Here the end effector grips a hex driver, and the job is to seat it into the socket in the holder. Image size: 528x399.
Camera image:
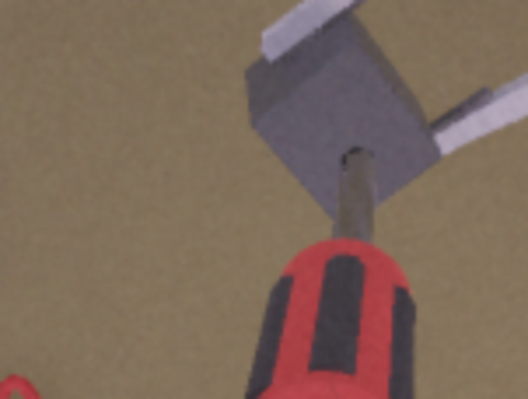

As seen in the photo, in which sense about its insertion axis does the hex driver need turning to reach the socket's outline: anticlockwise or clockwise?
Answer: anticlockwise

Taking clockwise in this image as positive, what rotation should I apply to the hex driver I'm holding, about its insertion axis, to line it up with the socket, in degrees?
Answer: -18.6°

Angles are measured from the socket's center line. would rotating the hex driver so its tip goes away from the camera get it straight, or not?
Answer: no

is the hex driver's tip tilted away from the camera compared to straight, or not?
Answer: yes

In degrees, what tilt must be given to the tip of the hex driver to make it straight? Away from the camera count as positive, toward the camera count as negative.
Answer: -4.8°

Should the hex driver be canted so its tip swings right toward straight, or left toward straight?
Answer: Left

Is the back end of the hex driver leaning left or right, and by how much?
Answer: Left, 9.0°

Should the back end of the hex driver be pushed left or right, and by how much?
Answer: Right, 9.0°

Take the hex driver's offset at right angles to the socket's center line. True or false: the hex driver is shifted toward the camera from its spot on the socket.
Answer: True
